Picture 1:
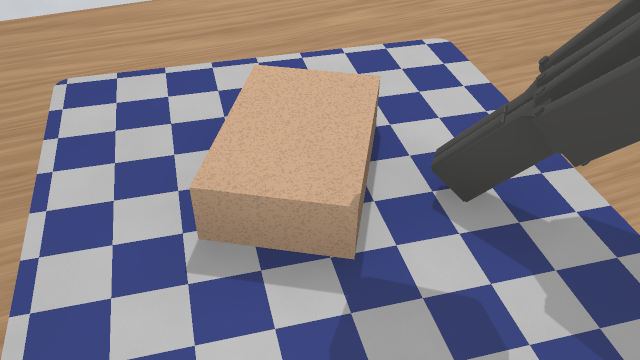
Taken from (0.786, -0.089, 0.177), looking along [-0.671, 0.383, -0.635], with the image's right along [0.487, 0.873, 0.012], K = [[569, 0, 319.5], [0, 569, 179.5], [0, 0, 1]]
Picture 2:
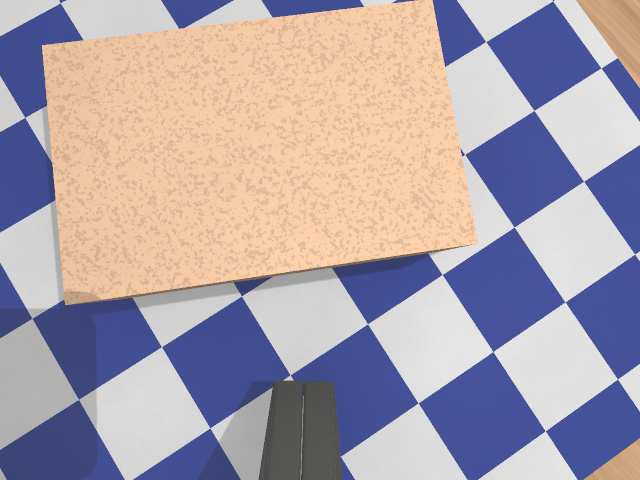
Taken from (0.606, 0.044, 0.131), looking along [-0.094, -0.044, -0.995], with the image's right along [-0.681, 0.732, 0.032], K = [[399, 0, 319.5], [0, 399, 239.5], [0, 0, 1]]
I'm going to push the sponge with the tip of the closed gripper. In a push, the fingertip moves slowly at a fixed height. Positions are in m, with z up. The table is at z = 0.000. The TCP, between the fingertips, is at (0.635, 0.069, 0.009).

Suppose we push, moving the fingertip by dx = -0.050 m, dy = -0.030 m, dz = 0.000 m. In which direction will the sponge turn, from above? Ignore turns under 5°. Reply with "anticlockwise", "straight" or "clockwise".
anticlockwise
